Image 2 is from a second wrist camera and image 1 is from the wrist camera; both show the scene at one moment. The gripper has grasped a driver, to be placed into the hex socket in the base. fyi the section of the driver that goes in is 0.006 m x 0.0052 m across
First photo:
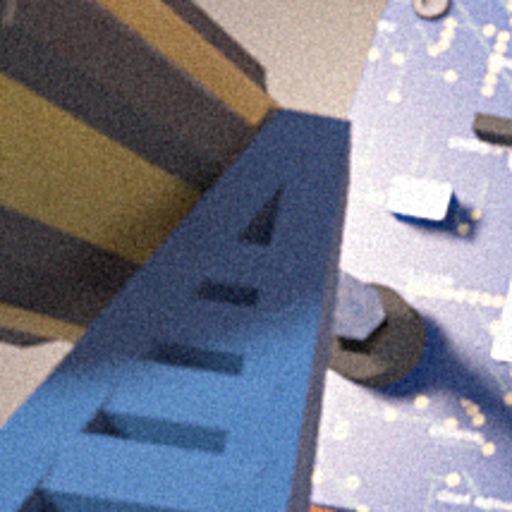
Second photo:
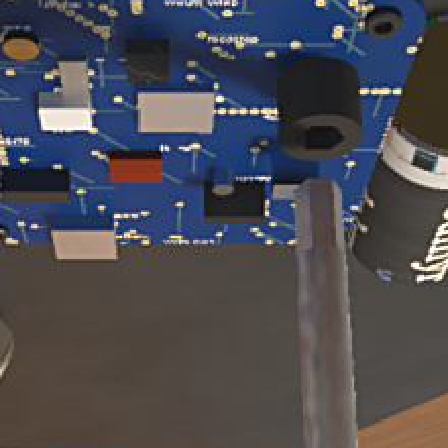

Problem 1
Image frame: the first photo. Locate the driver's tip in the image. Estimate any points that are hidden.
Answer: (357, 312)

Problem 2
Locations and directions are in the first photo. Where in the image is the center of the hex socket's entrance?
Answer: (362, 329)

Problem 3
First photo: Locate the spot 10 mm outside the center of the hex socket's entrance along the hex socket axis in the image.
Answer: (342, 313)

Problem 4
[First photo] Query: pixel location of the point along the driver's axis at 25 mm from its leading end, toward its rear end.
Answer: (294, 278)

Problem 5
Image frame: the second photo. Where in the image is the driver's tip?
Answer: (317, 188)

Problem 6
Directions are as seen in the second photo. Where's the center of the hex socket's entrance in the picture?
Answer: (320, 138)

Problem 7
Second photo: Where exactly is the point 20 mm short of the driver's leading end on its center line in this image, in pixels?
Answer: (325, 332)

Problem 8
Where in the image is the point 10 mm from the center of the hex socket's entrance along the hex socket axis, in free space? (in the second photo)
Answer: (323, 209)

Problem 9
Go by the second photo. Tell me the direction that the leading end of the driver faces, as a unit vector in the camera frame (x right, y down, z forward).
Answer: [0.00, -0.94, 0.33]

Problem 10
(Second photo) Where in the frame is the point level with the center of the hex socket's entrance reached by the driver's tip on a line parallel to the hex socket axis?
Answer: (315, 141)

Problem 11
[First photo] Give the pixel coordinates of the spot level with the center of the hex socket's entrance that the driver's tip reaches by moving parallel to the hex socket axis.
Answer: (369, 322)

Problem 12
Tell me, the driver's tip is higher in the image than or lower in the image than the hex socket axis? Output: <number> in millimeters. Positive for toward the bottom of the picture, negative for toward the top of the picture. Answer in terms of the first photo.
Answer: -1

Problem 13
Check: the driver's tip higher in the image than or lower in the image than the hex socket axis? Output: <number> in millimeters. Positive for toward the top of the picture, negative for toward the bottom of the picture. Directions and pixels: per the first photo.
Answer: 1

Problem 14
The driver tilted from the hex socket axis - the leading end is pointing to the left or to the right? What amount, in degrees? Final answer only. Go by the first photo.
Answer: 0.5° right

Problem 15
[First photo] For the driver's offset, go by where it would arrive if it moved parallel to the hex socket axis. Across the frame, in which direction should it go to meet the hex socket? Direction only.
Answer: left

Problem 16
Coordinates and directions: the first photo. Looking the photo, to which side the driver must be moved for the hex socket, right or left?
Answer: Left

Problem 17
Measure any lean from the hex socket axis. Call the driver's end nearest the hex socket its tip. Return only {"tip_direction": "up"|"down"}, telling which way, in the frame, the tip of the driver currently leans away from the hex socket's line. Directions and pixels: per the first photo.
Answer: {"tip_direction": "up"}

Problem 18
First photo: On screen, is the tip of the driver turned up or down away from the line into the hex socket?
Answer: up

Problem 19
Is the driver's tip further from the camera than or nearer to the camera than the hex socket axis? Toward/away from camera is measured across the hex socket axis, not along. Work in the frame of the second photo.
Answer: further
